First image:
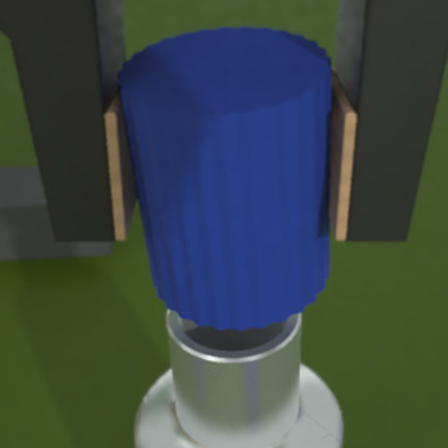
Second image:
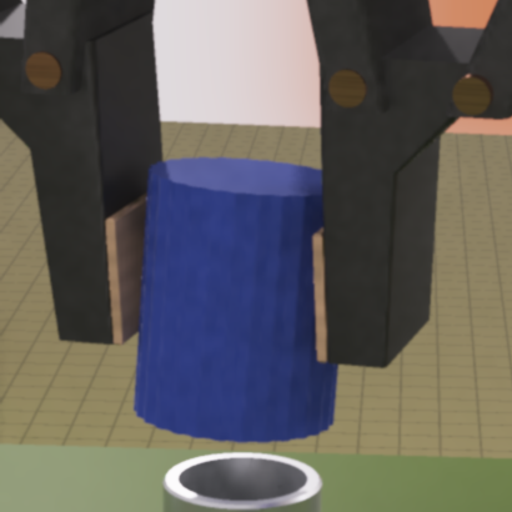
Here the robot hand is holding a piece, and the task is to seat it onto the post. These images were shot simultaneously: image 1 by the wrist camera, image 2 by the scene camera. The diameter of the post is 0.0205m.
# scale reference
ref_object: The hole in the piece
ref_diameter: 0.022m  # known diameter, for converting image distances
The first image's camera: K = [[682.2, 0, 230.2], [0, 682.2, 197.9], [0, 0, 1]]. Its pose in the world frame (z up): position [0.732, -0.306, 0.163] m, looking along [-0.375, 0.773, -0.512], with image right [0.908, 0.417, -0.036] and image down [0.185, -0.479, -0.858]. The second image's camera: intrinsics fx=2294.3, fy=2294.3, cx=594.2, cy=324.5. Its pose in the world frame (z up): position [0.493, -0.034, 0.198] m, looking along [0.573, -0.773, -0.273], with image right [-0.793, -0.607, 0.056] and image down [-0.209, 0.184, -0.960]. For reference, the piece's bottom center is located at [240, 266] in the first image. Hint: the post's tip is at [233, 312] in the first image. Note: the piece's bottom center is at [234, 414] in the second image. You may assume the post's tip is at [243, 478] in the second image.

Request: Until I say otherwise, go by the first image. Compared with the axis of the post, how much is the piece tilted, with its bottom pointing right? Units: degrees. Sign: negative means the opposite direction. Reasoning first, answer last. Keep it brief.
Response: Bottom at [240, 266]
30 mm back along its center line: [224, 76]
If it were straight, that would be at [233, 69]
The difference has a component of 9.4 px left
At about 8.21 px/mm, that's 9.4 / 8.21 = 1.1 mm
Its tail end leans asin(1.1 / 30) = 2° that way, so its bottom points right
Answer: +2
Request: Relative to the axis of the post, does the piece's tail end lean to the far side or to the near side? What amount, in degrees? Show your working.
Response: Bottom at [240, 266]
30 mm back along its center line: [224, 76]
If it were straight, that would be at [233, 69]
The difference has a component of 5.3 px to the near side
At about 2.91 px/mm, that's 5.3 / 2.91 = 1.8 mm
Its tail end leans asin(1.8 / 30) = 3° that way, so its bottom points to the far side
Answer: 3° to the near side
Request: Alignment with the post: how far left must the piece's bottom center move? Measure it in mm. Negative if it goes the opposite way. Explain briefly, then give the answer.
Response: Bottom at [240, 266], post at [233, 312]
Gap along the axis ≈ 8.6 mm
Pushed straight on, it lands at [242, 312]
Its miss has a component of 8.7 px right
Scale that way ≈ 6.58 px/mm
Offset = 8.7 / 6.58 = 1.3 mm
Answer: +1.3
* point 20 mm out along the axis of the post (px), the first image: [228, 199]
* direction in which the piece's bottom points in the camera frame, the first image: [0.07, 0.82, 0.56]
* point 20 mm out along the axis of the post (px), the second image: [245, 331]
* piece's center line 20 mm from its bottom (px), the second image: [245, 263]
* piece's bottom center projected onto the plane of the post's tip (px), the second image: [233, 476]
